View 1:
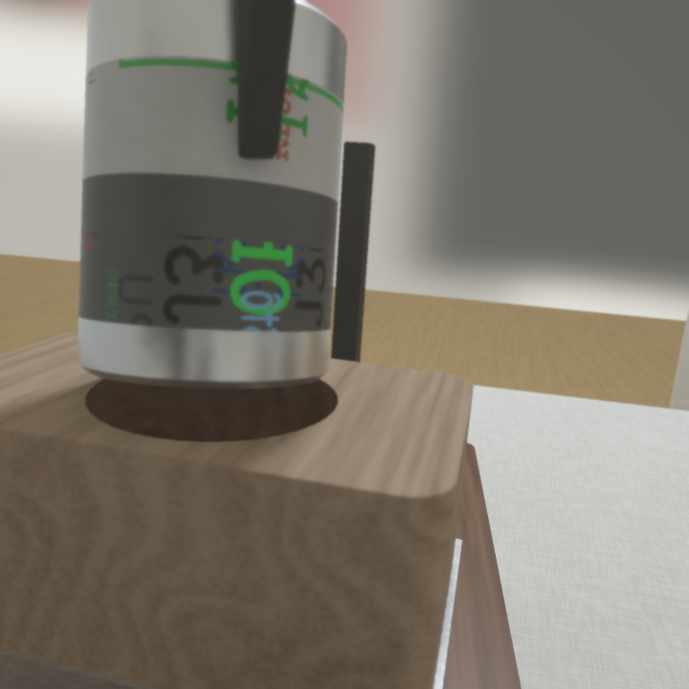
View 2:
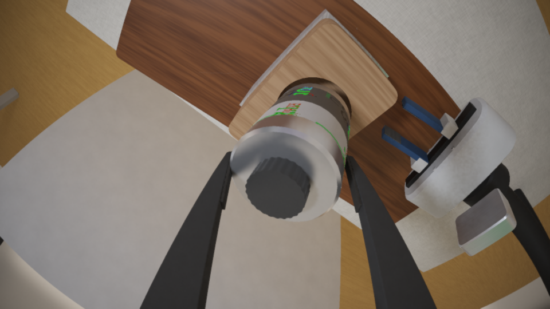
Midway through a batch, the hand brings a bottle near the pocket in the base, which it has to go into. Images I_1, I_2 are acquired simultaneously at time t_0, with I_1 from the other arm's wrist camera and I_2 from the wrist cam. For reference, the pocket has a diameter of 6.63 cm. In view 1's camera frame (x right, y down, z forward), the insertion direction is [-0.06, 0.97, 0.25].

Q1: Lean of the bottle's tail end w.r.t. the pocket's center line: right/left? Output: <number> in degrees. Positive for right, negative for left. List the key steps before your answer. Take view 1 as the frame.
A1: Leading end at (207, 370)
50 mm back along its center line: (215, 180)
If it were straight, that would be at (209, 177)
The difference has a component of 6.1 px right
At about 4.02 px/mm, that's 6.1 / 4.02 = 1.5 mm
Its tail end leans asin(1.5 / 50) = 2° that way, so its leading end points left
Final answer: +2

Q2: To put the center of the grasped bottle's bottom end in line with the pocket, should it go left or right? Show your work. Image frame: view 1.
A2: Leading end at (207, 370), pocket at (216, 393)
Gap along the axis ≈ 6.5 mm
Pushed straight in, it lands at (206, 393)
Its miss has a component of 9.3 px left
Scale that way ≈ 3.78 px/mm
Offset = 9.3 / 3.78 = 2.5 mm
Final answer: right

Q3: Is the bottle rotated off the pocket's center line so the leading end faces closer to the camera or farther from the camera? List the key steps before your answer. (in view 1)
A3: If it were straight, the bottle would be seen about 73° from end-on
It's seen about 83° from end-on
Its tail end leans 83 - 73 = 10° farther from the camera, so its leading end points closer to the camera
Final answer: closer
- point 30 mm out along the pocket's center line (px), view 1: (217, 283)
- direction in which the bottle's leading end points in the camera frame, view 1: [-0.06, 0.99, 0.08]
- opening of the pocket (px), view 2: (313, 113)
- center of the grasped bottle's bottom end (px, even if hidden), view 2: (312, 119)
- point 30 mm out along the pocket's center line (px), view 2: (311, 131)
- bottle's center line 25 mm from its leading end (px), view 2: (306, 132)
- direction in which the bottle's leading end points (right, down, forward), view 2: [0.32, -0.50, 0.80]
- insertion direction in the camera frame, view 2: [0.17, -0.59, 0.79]
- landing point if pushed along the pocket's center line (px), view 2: (312, 116)

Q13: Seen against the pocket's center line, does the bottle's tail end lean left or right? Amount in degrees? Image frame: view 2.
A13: 9° left

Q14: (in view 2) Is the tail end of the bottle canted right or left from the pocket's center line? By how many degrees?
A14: 9° left
